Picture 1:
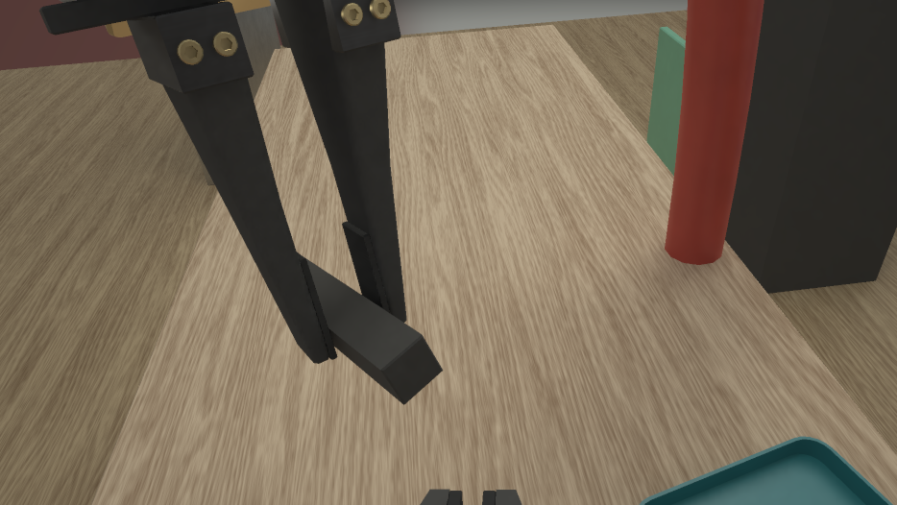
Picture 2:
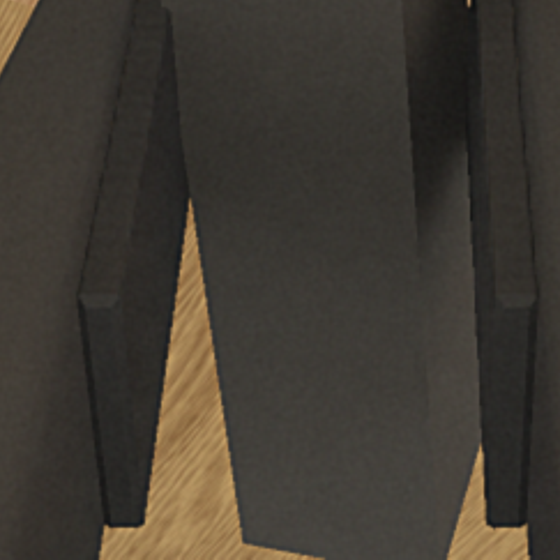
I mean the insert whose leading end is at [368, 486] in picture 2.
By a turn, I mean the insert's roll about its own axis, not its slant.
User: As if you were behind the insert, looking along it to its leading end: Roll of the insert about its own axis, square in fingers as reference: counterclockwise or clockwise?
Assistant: Clockwise
